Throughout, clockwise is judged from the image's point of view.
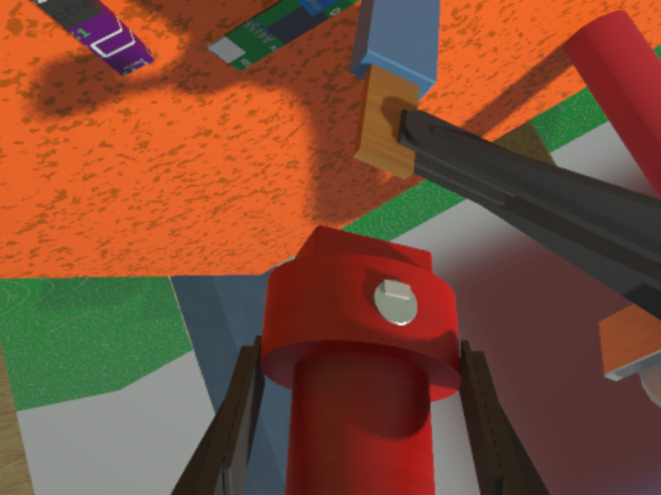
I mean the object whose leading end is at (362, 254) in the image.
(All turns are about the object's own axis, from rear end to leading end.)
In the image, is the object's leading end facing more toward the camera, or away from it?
away
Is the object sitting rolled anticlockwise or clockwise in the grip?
clockwise
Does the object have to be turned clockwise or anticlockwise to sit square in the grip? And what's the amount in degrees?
anticlockwise, 23°
